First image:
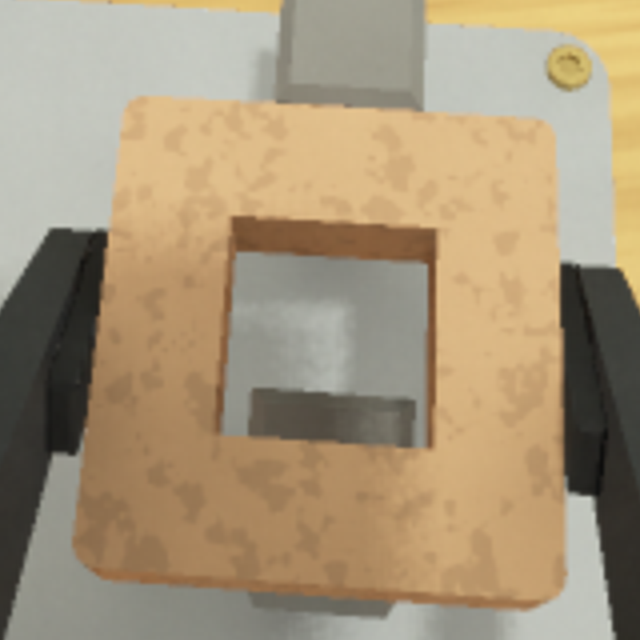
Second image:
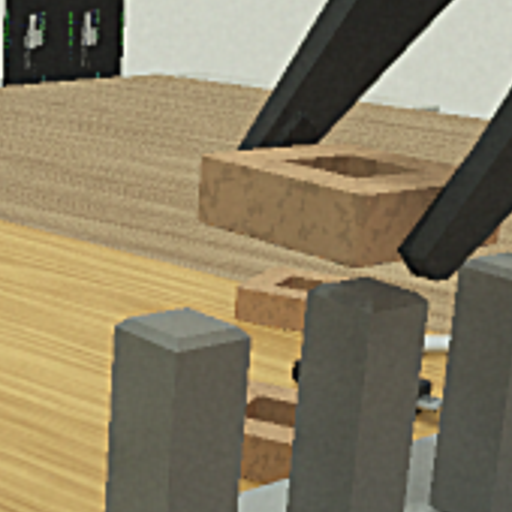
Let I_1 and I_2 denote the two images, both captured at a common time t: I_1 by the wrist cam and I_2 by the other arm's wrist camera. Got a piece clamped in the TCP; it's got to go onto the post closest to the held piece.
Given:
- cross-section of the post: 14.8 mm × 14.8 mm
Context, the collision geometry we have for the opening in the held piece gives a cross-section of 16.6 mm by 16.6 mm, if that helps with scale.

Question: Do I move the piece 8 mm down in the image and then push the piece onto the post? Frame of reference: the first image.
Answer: Yes. It's already straight, so go ahead.
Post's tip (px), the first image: (328, 479)
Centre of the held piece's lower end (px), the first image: (326, 357)
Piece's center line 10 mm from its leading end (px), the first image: (328, 331)
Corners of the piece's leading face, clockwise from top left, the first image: (137, 136), (538, 160), (547, 613), (87, 579)
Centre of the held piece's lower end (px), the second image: (346, 232)
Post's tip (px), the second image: (368, 288)
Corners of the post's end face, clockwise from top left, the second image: (320, 284), (366, 276), (417, 292), (371, 301)
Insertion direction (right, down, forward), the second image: [-0.06, 0.96, 0.28]
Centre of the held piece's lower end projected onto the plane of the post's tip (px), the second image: (339, 295)
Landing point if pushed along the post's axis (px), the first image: (325, 381)

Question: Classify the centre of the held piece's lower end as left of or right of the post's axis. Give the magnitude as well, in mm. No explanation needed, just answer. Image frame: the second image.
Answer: Left, 5 mm

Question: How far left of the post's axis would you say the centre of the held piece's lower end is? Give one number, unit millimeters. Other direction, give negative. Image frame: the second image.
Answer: 5
